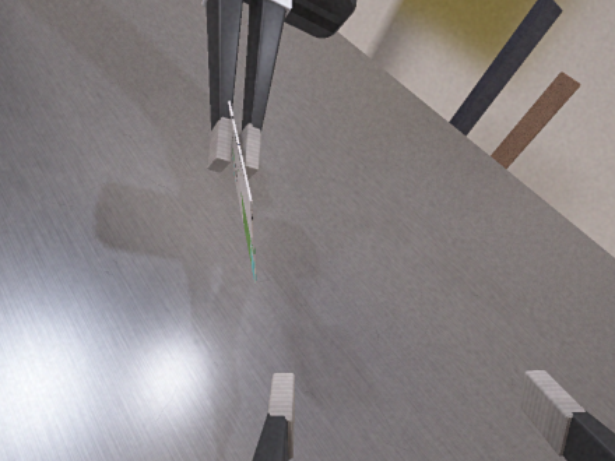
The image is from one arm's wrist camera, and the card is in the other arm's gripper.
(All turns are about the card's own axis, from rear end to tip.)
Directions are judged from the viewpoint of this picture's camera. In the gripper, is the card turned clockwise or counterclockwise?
Counterclockwise
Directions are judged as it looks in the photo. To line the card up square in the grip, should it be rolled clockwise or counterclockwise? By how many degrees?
Clockwise, 24 degrees
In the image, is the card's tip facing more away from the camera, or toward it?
Toward
